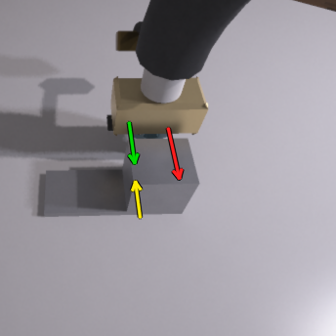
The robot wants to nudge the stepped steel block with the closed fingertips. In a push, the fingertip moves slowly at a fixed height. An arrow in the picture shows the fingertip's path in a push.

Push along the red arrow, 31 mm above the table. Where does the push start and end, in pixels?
From (168, 128) to (179, 178)

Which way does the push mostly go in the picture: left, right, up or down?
down

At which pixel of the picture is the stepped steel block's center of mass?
(144, 180)

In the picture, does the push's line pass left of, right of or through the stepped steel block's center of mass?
Right of it

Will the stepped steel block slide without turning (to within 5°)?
No.
